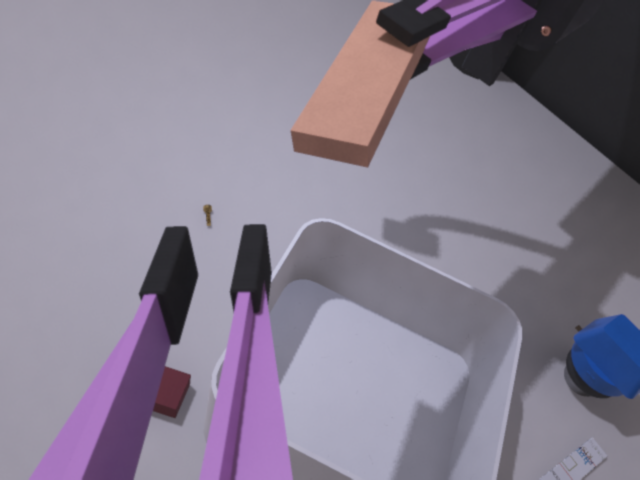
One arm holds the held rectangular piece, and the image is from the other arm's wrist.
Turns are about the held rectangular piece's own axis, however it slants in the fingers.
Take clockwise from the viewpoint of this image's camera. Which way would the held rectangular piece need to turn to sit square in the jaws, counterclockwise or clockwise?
Clockwise
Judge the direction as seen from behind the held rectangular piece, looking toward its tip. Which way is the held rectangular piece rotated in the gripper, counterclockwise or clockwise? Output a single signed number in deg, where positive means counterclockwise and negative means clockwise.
-16.8
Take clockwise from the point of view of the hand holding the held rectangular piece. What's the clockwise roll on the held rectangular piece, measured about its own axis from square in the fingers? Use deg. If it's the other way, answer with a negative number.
16.8
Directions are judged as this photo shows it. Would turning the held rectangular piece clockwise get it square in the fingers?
Yes
